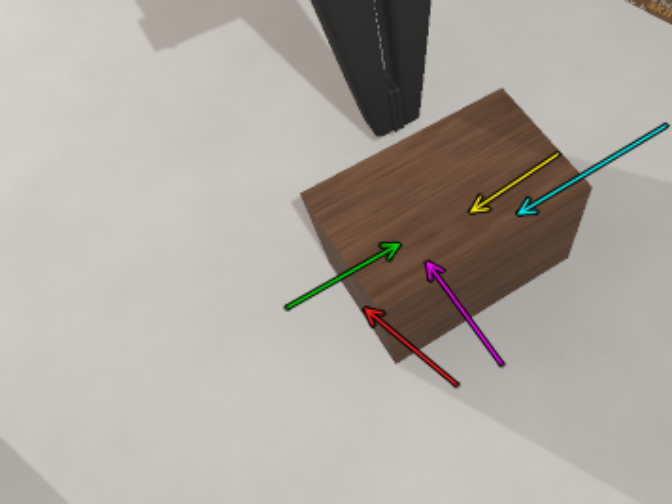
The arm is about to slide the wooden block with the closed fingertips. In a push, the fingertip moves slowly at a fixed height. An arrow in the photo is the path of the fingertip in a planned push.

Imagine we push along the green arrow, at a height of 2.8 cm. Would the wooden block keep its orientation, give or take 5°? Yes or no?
Yes

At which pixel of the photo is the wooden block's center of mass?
(447, 228)

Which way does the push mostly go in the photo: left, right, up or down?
right

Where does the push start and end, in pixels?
From (287, 307) to (398, 244)
